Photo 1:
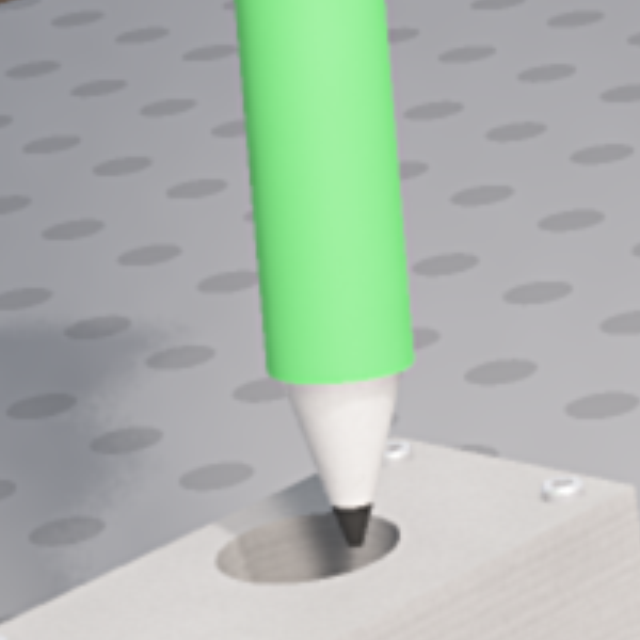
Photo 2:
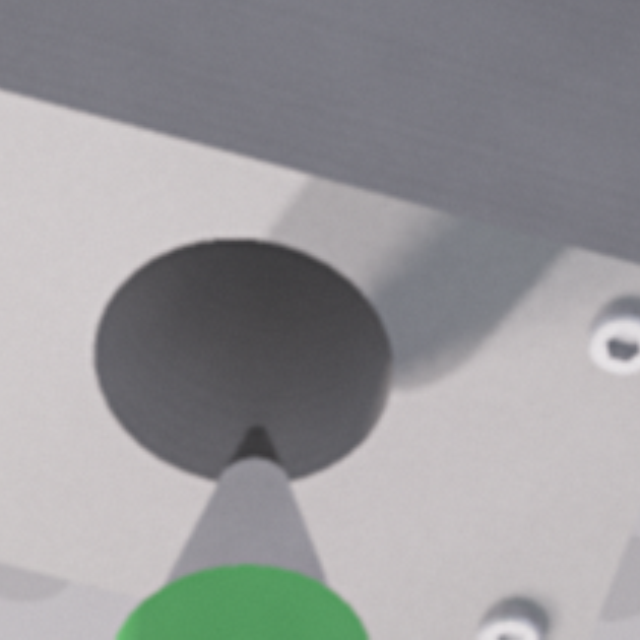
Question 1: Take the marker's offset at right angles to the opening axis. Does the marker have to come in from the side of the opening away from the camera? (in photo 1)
No

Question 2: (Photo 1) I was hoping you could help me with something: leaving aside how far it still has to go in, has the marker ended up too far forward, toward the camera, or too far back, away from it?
forward

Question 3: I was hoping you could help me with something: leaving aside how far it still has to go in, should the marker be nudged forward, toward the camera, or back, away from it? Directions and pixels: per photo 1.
back

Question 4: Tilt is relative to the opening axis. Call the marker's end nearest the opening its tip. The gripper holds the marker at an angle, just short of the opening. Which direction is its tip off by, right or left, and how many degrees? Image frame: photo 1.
Left, 4 degrees

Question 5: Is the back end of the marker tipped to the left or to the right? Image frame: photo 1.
right

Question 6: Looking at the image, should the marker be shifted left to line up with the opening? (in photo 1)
Yes

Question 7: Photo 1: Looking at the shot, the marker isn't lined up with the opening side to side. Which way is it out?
Right

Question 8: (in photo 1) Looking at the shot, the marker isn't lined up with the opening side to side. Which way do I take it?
Left

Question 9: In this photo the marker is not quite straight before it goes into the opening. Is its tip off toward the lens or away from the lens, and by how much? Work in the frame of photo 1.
Toward the lens, 5°

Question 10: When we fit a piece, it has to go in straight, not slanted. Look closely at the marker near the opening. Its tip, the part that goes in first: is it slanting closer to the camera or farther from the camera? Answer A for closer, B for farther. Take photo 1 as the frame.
A

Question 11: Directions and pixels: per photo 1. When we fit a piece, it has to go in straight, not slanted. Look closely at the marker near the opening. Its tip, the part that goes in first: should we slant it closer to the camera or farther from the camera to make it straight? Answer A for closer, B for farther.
B
